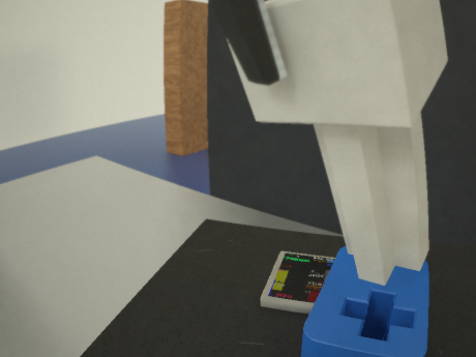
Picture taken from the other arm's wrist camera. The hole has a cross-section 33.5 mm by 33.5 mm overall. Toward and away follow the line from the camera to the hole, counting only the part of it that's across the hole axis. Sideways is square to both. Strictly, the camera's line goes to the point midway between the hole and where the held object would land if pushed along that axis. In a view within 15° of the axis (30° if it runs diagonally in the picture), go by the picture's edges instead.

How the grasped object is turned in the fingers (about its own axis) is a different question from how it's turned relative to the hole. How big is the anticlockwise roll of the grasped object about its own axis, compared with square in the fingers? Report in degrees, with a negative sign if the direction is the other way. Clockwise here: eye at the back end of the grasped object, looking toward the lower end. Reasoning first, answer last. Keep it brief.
Across its lower end, its midline runs from (356, 246) to (421, 261)
Square in the fingers, that would run from (362, 239) to (416, 270)
So it's rolled about 18° anticlockwise
Final answer: 18
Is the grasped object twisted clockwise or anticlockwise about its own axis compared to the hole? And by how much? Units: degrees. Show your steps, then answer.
Across its lower end, its midline runs from (356, 246) to (421, 261)
Matched to the hole, that would run from (353, 254) to (423, 253)
So it's rolled about 17° clockwise
Final answer: clockwise, 17 degrees
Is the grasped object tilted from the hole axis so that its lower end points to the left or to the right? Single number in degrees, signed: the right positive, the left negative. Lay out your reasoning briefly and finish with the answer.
Lower end at (388, 254)
50 mm back along its center line: (372, 155)
If it were straight, that would be at (406, 138)
The difference has a component of 28.9 px to the left
At about 2.79 px/mm, that's 28.9 / 2.79 = 10.4 mm
Its back end leans asin(10.4 / 50) = 12° that way, so its lower end points to the right
Final answer: 12
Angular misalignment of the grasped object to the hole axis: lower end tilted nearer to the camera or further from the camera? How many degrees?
further, 19 degrees
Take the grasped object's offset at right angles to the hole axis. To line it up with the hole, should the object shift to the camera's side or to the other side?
the camera's side
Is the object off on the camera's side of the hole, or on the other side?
the other side
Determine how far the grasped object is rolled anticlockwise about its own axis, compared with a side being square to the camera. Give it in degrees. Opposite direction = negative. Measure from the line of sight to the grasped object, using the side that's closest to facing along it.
-28
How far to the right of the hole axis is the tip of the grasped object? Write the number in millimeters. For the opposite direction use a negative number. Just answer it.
-2.0
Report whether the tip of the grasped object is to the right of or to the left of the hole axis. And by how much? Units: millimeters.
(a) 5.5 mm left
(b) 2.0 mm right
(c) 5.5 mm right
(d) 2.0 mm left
d
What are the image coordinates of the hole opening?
(379, 312)
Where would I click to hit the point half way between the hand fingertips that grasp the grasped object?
(348, 44)
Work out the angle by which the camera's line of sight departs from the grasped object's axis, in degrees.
41 degrees
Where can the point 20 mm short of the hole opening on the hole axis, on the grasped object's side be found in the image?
(387, 279)
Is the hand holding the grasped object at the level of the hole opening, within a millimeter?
no
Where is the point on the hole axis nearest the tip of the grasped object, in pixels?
(392, 258)
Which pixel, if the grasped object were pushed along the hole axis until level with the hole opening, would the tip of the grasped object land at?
(376, 308)
